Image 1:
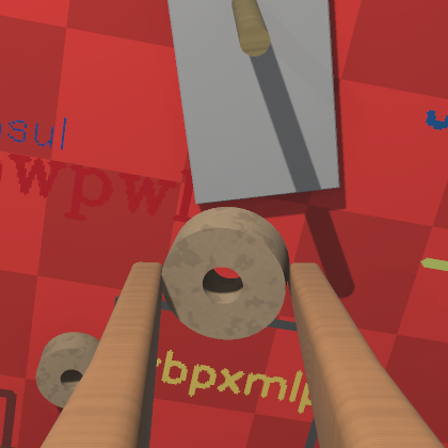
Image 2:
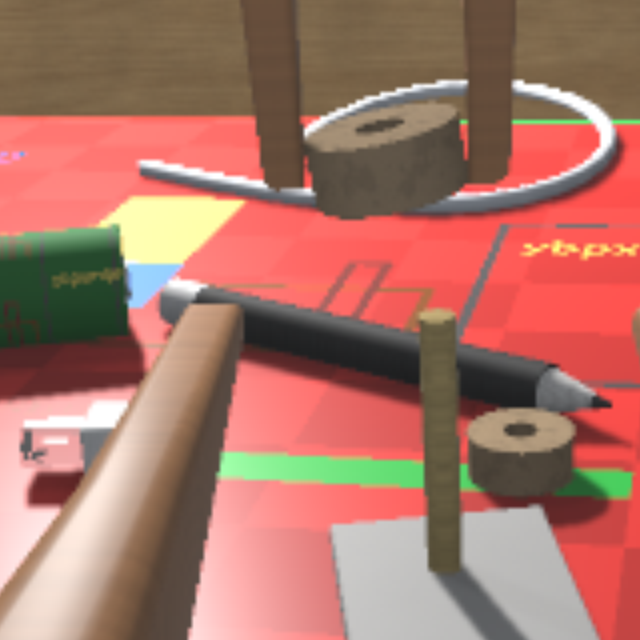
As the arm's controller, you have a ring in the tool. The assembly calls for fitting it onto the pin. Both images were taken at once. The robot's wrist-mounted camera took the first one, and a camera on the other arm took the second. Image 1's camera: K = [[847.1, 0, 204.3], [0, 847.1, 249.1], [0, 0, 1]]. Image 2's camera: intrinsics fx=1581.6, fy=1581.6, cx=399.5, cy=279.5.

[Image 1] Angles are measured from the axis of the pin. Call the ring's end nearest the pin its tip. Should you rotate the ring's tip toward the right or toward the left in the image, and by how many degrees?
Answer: Toward the left, 9°
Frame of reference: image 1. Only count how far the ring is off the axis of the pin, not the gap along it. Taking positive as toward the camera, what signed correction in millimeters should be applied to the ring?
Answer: +37.4 mm
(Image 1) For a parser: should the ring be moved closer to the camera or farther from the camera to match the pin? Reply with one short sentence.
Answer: It should be moved closer to the camera.
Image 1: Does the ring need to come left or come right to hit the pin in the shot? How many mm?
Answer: Right, 12.2 mm
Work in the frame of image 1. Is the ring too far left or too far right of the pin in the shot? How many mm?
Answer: Left, 12.2 mm
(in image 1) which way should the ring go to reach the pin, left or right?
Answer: right
